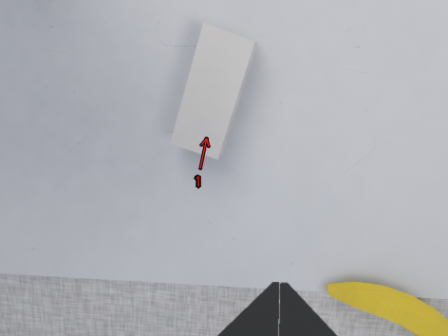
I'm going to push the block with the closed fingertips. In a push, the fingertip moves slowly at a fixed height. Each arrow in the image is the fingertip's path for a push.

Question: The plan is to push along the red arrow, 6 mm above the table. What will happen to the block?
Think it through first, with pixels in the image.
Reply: The push goes from (200, 168) to (206, 138).
In the image, it goes mostly up.
The center of mass is at (214, 92).
The push's line passes through the center of mass.
Pushing up, through the center of mass, slides it with almost no turn.
Answer: It slides along with almost no turn.
